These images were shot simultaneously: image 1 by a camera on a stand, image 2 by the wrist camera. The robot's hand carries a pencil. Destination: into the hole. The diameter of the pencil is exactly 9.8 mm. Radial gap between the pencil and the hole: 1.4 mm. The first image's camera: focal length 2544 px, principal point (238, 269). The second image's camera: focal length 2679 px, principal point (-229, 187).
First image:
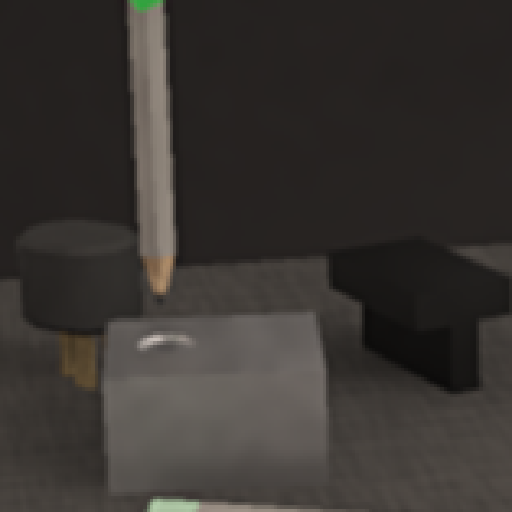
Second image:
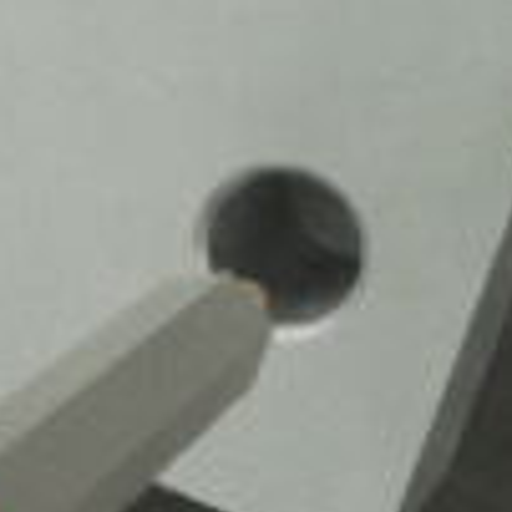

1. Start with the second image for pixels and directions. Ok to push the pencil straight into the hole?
Yes. It's lined up and straight, so slide it straight in.
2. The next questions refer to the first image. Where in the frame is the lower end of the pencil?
(160, 305)
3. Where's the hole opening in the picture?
(166, 344)
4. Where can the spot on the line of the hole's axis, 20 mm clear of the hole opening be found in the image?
(163, 267)
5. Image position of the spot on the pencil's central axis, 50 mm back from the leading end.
(151, 111)
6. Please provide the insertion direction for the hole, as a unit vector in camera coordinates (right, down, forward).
[0.04, 0.96, 0.27]
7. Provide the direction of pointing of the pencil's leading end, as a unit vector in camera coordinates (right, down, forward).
[0.04, 0.96, 0.28]
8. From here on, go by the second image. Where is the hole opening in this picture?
(280, 252)
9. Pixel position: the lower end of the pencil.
(258, 291)
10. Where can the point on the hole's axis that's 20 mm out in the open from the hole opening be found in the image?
(210, 310)
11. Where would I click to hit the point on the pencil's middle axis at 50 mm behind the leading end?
(41, 473)
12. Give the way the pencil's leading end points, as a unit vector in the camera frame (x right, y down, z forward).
[0.42, -0.18, 0.89]
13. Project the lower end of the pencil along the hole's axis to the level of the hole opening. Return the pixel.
(292, 262)
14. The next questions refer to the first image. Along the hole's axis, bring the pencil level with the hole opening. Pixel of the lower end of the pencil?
(162, 343)
